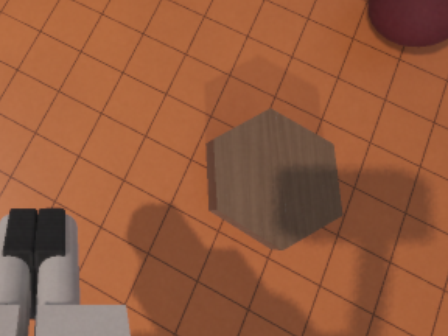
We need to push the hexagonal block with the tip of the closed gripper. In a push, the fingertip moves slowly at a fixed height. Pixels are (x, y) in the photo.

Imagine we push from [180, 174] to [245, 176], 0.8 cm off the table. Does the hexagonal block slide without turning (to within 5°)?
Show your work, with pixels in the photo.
In the photo, it goes mostly right.
The center of mass is at [270, 177].
The push's line passes through the center of mass.
Pushing right, through the center of mass, slides it with almost no turn.
Answer: Yes.
